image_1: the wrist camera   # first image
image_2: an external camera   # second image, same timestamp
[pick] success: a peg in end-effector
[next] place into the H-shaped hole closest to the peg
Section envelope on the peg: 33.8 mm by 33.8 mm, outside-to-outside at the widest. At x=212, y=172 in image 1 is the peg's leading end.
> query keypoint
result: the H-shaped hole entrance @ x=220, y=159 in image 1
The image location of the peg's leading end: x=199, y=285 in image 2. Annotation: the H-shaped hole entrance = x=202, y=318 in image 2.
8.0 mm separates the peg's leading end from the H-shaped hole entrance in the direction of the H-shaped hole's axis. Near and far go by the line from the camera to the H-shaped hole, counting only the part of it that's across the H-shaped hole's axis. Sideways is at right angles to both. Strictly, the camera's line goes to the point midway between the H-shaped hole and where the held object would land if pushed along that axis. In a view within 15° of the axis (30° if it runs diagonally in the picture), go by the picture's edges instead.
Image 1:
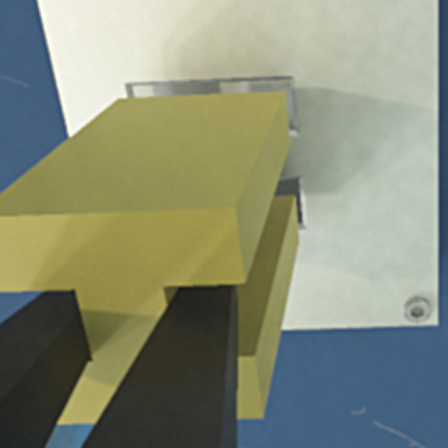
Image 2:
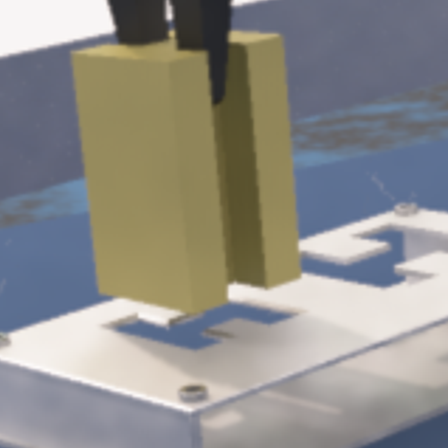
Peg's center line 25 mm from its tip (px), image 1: x=183, y=224
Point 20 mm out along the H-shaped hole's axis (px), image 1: x=199, y=195
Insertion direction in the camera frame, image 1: [0.01, -0.41, 0.91]
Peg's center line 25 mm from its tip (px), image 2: x=189, y=180
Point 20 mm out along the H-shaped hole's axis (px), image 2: x=194, y=235
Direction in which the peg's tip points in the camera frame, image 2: [0.09, 0.92, 0.37]
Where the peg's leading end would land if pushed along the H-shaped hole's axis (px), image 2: x=202, y=318
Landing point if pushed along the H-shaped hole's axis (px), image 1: x=220, y=159
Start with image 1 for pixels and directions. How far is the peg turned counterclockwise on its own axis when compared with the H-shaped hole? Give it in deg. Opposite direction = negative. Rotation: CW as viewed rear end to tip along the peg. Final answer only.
0
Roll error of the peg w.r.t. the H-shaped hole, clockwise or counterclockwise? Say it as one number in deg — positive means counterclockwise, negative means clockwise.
0
